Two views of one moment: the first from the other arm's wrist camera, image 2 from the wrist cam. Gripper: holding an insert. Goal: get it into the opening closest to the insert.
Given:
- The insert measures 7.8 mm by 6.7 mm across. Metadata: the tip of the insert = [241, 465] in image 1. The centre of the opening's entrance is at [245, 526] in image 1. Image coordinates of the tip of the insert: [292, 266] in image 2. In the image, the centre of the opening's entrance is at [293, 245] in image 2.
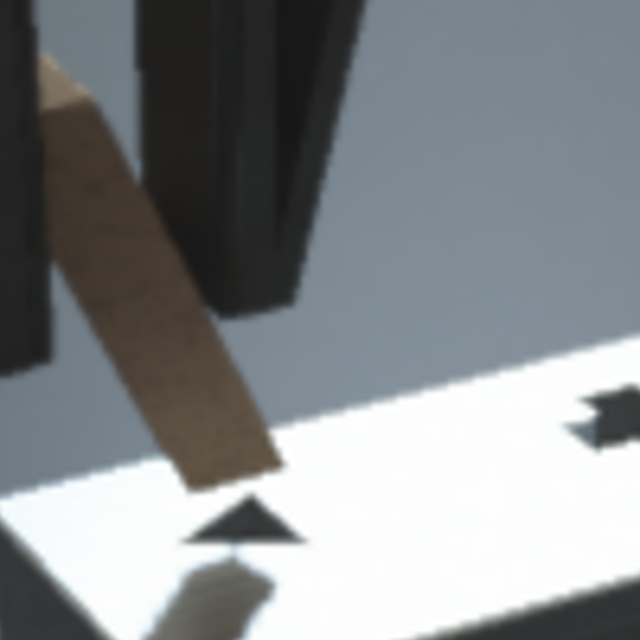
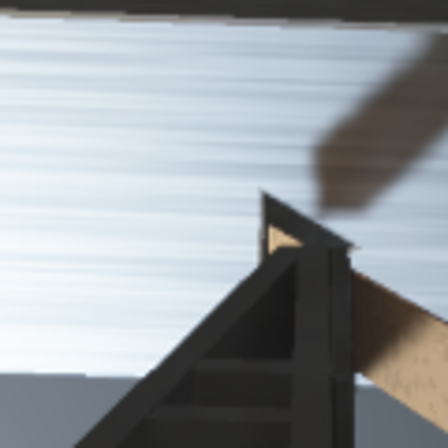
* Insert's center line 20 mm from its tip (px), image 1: [130, 262]
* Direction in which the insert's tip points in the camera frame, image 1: [0.35, 0.61, 0.71]
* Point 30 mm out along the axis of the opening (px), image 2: [283, 396]
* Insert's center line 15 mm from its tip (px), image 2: [367, 311]
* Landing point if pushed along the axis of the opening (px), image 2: [293, 245]
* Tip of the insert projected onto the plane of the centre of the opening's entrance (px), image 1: [244, 527]

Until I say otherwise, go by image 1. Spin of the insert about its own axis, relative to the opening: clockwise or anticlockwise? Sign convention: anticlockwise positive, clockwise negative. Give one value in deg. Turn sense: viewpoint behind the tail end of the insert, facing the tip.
0

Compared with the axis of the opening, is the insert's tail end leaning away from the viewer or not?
No

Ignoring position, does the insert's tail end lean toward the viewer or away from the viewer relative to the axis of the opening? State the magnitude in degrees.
18° toward

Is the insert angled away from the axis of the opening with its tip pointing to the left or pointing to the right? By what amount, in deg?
19° right
